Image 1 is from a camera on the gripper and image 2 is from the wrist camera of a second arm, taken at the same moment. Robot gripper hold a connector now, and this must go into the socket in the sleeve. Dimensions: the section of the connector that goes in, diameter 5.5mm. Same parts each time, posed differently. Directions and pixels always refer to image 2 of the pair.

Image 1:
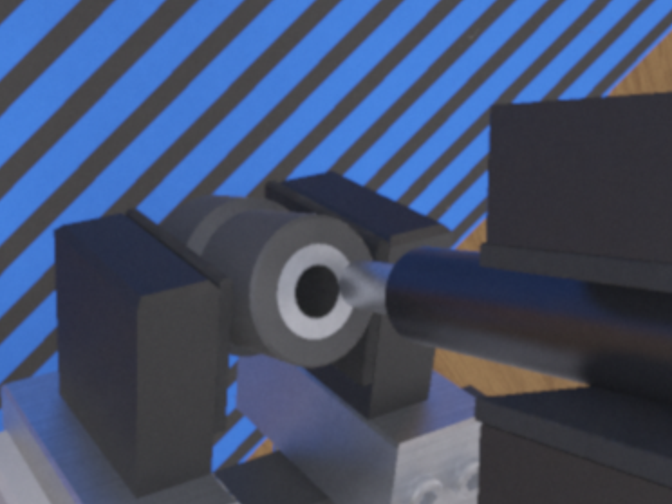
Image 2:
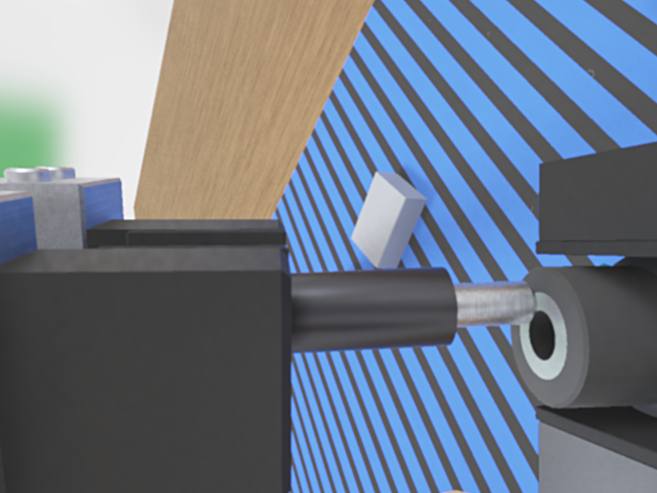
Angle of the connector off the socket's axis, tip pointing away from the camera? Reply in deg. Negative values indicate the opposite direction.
-2
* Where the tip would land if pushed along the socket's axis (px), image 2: [540, 301]
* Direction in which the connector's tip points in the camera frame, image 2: [1.00, -0.04, 0.05]

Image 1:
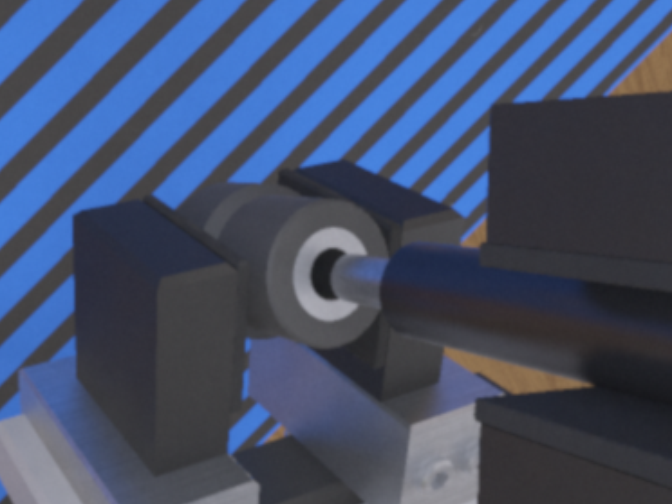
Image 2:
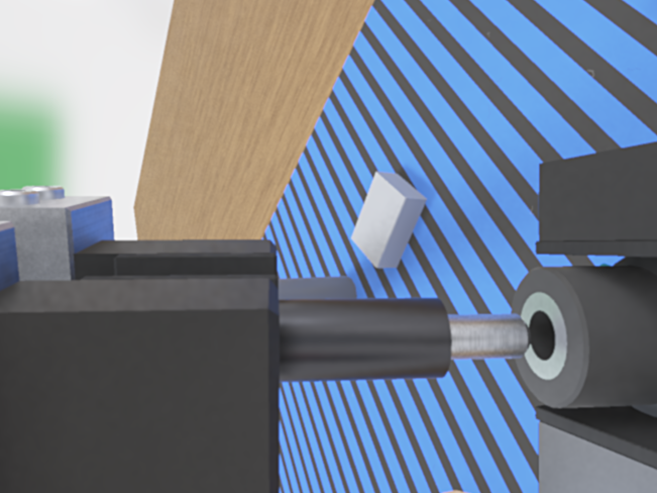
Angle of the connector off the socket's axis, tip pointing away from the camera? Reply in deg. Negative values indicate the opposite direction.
0
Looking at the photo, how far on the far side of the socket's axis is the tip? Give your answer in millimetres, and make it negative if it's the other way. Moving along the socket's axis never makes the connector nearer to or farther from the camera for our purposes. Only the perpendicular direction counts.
0
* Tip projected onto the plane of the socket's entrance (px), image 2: [541, 335]
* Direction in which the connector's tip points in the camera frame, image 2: [1.00, 0.00, 0.08]

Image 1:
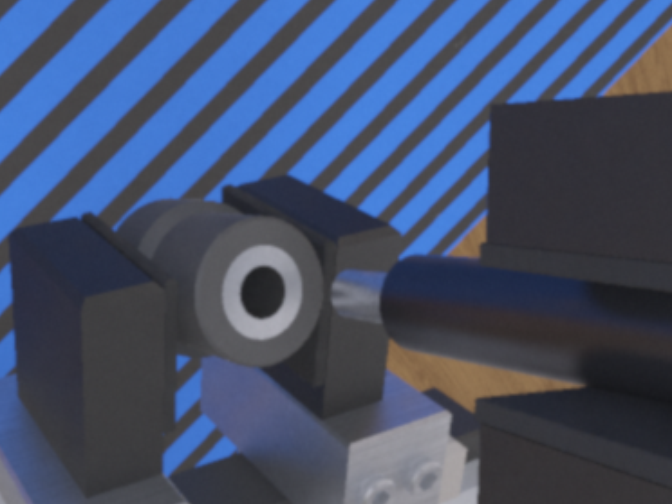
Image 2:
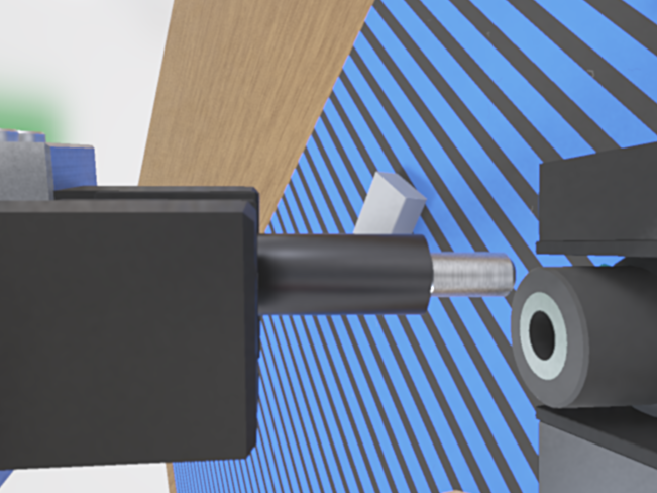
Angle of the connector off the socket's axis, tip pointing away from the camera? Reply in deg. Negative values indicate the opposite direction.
-2
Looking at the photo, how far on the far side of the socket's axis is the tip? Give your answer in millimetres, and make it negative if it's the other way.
-2
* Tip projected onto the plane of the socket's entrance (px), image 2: [546, 273]
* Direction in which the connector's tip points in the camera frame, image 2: [1.00, 0.00, 0.04]
